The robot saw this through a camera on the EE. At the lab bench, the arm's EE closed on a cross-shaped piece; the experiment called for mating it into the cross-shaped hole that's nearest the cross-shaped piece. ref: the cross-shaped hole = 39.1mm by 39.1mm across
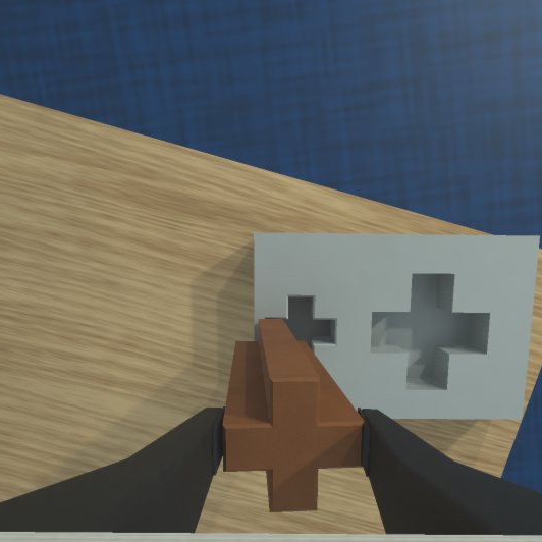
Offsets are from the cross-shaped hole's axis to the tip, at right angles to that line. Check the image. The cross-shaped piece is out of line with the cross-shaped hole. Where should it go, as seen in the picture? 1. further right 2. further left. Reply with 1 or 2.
1

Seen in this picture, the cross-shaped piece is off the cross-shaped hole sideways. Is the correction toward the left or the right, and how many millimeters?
Toward the right, 16.8 mm

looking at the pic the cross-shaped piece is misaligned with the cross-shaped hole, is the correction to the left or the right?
to the right

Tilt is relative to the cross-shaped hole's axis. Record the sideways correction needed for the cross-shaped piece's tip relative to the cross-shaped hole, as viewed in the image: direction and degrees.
Right, 5.4°

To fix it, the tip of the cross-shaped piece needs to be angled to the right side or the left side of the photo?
It needs to be angled to the right side.

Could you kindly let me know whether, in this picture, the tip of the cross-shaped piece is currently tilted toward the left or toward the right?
The tip is tilted toward the left.

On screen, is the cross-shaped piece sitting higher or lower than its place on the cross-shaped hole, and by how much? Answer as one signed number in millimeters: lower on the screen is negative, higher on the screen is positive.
-11.6 mm
